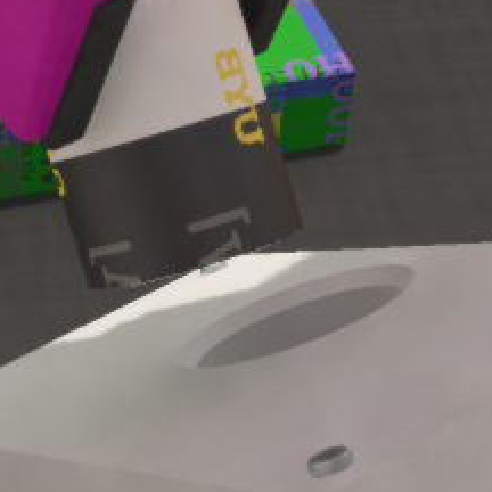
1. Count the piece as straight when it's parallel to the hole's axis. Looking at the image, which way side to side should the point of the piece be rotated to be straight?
Right
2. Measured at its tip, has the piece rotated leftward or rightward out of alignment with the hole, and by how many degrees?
Leftward, 4°
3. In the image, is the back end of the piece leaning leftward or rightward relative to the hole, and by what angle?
Rightward, 4°
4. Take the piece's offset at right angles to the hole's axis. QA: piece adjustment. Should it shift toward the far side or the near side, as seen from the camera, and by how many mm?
Far side, 8 mm
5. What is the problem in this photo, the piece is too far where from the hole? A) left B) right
A
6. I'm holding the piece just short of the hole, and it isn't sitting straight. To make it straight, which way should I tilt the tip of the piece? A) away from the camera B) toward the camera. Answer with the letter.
A
